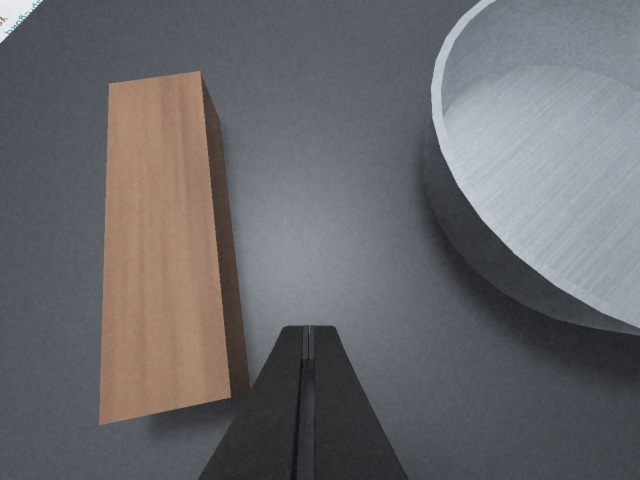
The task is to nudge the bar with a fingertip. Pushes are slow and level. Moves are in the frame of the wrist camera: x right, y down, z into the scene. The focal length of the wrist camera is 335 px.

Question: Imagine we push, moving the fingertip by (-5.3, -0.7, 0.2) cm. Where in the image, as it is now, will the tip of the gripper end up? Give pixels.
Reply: (162, 308)

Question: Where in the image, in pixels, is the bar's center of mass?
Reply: (176, 229)

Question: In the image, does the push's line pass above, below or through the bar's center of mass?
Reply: Below it

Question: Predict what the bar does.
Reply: It slides, and turns clockwise by about 30° (seen from above).

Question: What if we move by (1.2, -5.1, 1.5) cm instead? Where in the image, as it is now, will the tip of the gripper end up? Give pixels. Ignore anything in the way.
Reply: (340, 192)

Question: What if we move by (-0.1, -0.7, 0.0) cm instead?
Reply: (305, 309)

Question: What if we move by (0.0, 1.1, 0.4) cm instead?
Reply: (309, 355)

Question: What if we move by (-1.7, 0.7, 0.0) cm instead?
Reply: (261, 349)
